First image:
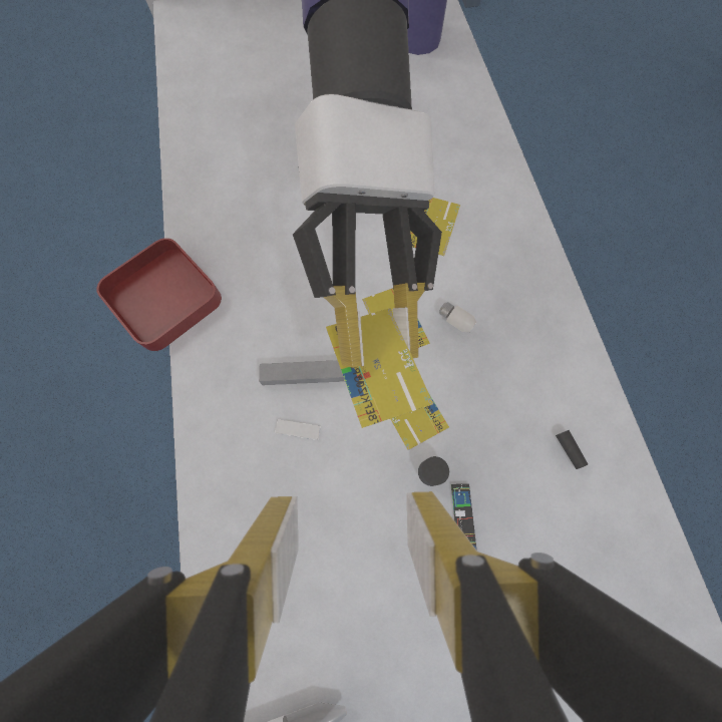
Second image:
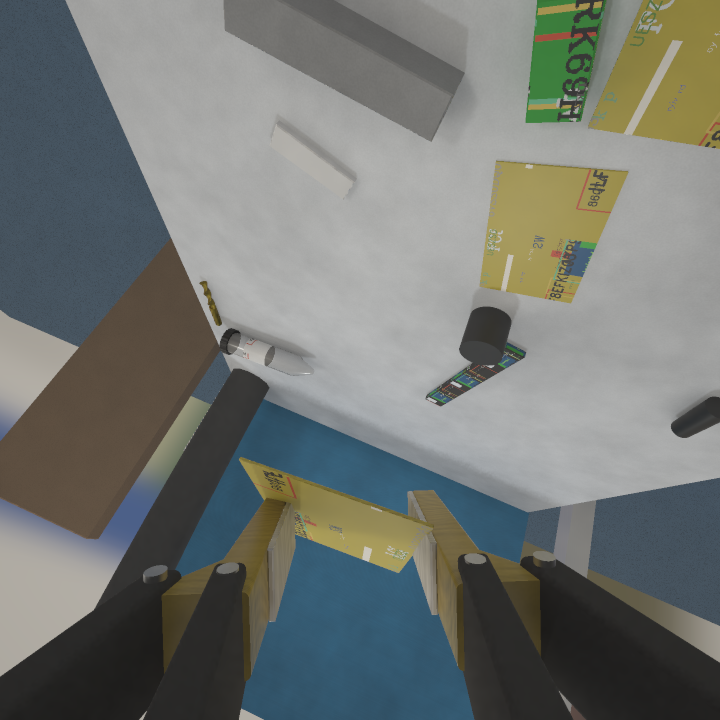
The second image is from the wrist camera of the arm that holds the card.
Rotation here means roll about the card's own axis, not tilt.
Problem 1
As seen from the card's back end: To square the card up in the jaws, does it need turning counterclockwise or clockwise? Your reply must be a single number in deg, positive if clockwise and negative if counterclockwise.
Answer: -21

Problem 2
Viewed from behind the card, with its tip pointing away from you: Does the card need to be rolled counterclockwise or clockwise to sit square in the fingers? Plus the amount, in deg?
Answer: counterclockwise, 21°
